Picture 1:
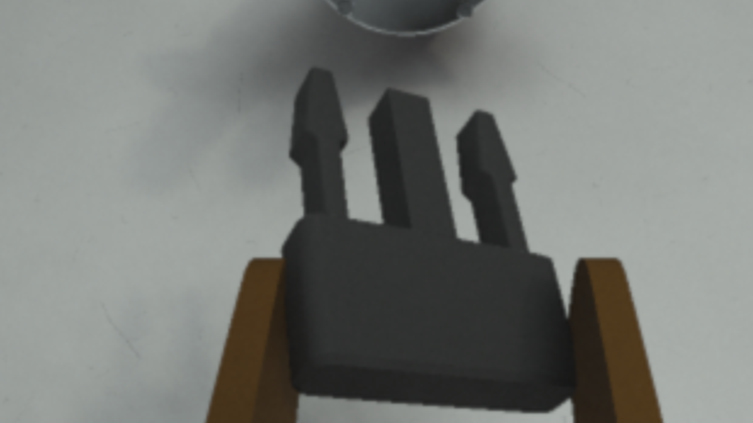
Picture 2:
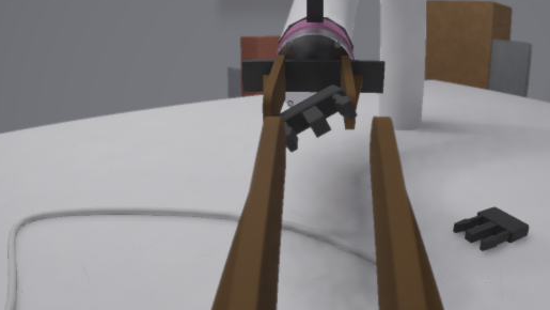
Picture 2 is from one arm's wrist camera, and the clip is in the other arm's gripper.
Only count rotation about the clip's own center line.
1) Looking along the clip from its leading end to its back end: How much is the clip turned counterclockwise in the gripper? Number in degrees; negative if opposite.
28.4

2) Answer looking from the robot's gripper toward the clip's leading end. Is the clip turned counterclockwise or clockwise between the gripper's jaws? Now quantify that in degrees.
Clockwise, 28.4°

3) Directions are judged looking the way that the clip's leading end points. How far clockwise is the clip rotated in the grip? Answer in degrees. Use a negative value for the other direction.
28.4

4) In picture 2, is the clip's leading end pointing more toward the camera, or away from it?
Toward

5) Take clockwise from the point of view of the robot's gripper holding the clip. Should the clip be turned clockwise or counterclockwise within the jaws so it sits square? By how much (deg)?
Counterclockwise, 28.4°
